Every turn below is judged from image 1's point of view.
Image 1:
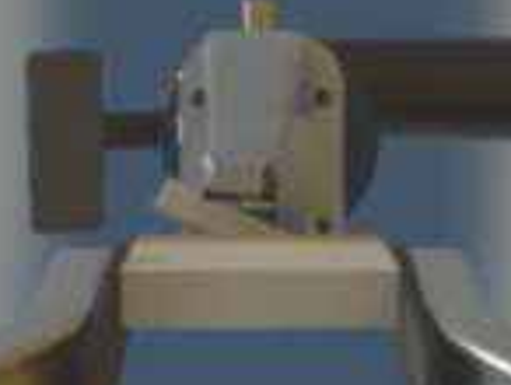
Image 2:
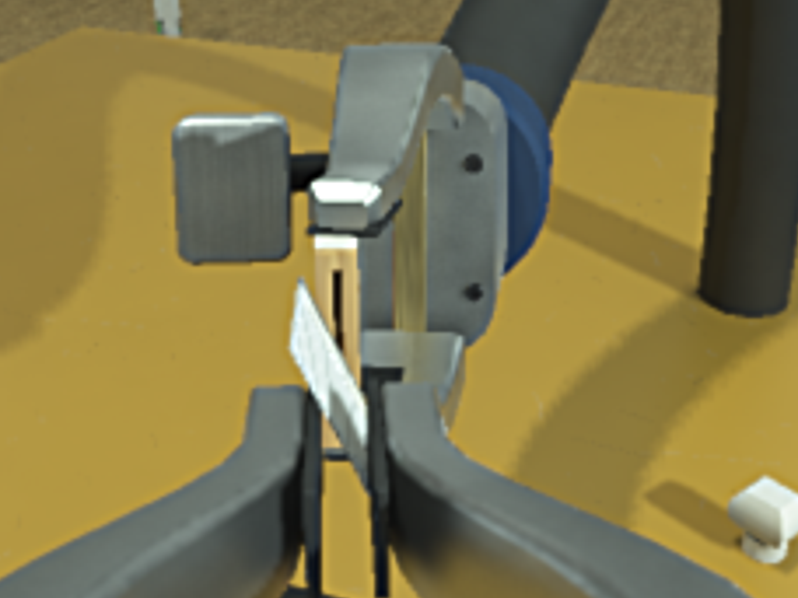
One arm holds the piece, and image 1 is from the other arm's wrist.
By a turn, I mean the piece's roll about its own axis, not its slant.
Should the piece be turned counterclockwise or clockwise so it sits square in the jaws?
counterclockwise

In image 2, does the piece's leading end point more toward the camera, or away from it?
away

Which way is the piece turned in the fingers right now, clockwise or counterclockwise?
clockwise
